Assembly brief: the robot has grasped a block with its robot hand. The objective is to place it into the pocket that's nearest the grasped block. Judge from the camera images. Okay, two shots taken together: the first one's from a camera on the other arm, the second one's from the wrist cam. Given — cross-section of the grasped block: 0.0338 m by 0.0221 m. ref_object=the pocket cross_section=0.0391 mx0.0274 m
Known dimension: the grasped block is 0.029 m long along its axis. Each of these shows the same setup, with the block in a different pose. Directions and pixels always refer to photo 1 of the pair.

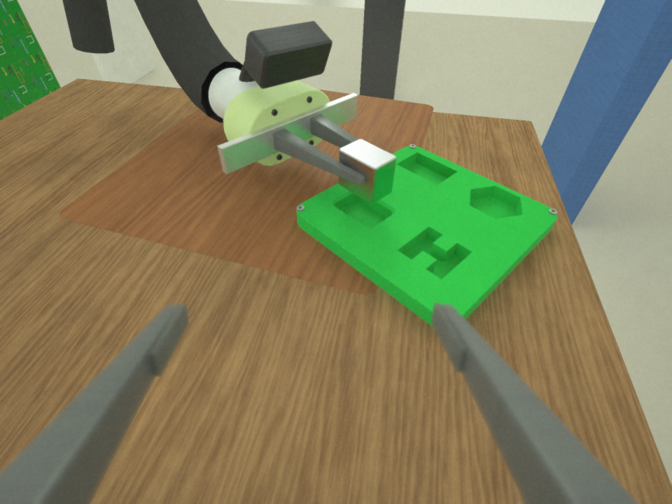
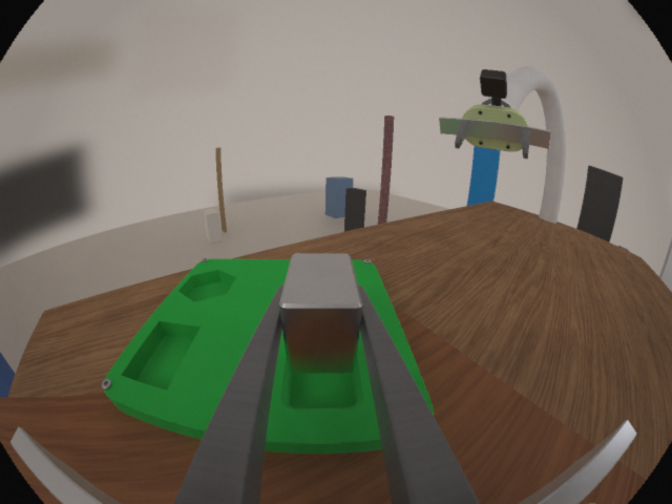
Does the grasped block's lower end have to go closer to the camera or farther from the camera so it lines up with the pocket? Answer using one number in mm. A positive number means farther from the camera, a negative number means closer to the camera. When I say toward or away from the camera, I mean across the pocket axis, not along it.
0
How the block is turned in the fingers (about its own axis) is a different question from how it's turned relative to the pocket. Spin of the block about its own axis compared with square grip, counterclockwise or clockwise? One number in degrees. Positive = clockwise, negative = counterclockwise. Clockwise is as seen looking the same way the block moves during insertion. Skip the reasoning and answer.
0
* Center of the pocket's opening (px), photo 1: (363, 206)
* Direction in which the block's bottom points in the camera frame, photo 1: [-0.01, 0.71, 0.70]

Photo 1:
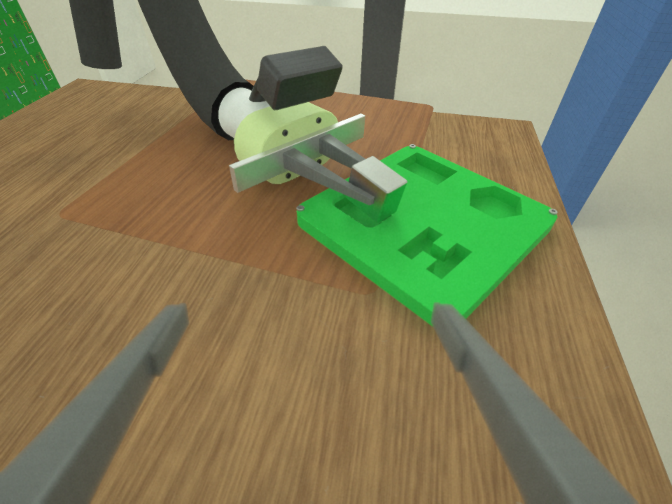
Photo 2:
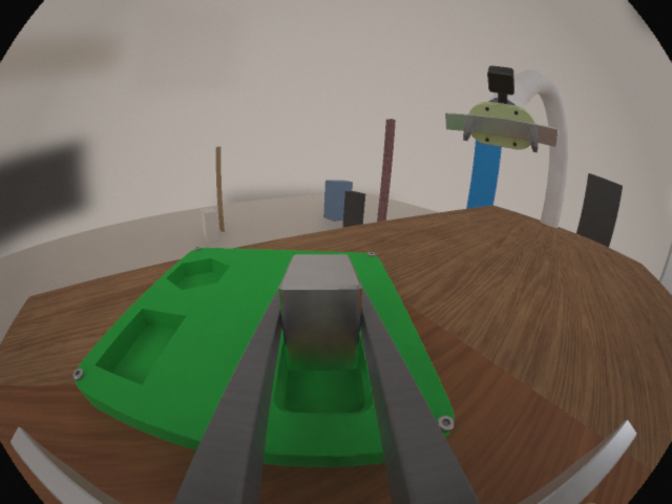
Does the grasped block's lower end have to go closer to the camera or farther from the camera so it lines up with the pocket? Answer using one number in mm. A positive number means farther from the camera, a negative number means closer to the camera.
+4
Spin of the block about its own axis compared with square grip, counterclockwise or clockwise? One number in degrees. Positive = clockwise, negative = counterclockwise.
0
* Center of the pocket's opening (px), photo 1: (363, 206)
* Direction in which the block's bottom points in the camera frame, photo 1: [-0.15, 0.64, 0.75]

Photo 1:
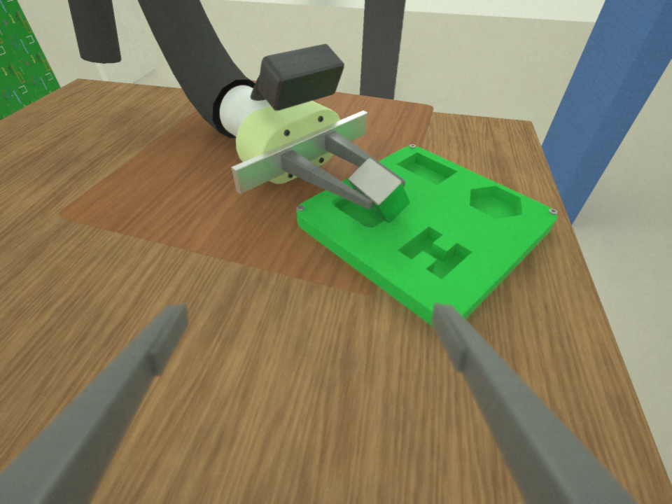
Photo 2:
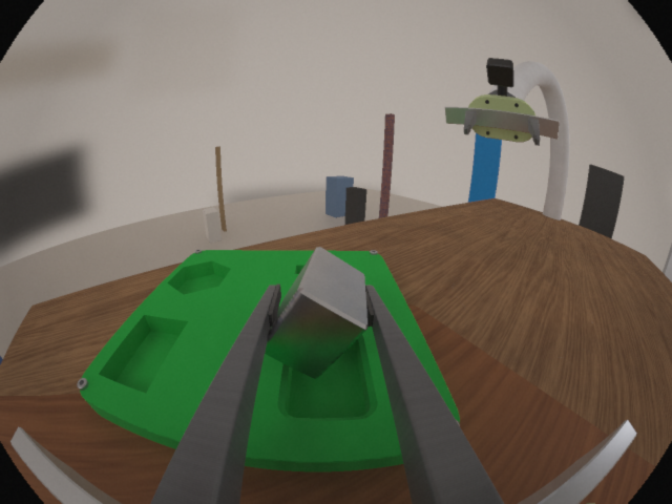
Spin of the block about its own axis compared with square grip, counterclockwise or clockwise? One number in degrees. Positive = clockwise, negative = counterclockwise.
+9
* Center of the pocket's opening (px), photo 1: (363, 206)
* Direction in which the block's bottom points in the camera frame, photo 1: [0.38, 0.38, 0.84]
